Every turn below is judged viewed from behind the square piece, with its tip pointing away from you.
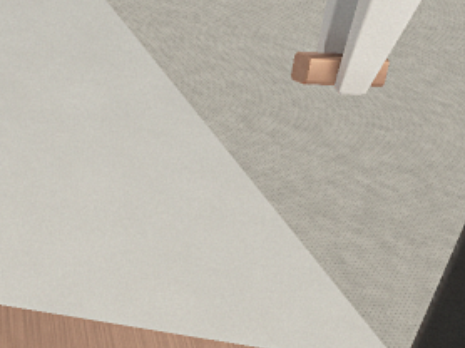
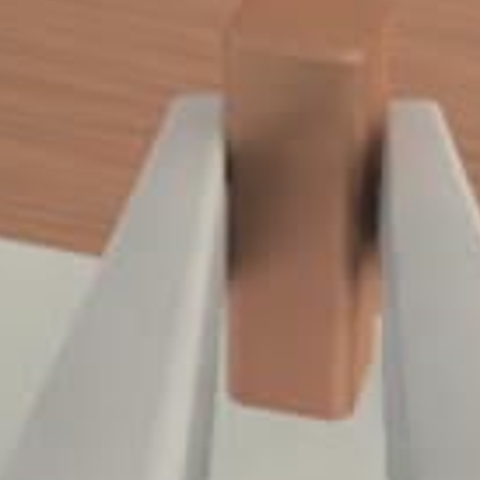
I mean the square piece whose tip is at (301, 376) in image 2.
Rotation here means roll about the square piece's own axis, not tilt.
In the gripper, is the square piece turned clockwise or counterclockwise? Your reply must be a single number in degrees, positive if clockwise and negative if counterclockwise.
14
